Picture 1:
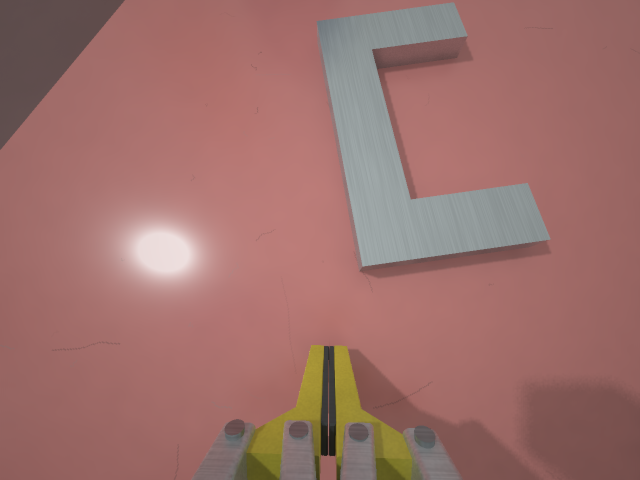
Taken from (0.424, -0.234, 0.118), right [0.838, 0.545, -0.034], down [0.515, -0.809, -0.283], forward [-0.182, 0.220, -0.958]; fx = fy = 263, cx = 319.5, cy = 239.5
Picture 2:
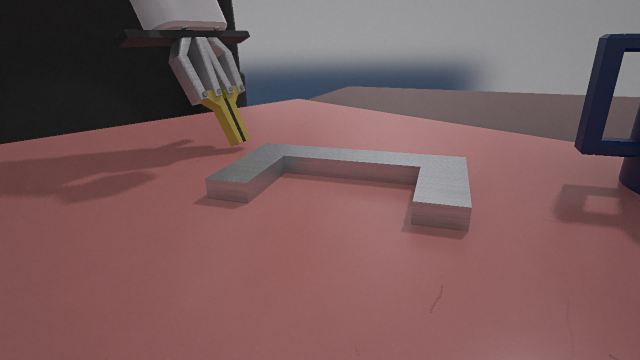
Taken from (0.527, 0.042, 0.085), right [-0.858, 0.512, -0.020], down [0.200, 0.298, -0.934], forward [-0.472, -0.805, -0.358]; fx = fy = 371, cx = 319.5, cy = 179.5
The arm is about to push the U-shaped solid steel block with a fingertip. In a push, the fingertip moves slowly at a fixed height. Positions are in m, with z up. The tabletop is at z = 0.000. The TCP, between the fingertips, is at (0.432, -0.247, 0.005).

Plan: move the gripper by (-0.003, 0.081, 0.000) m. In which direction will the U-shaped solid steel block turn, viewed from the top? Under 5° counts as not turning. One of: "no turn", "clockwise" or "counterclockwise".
counterclockwise
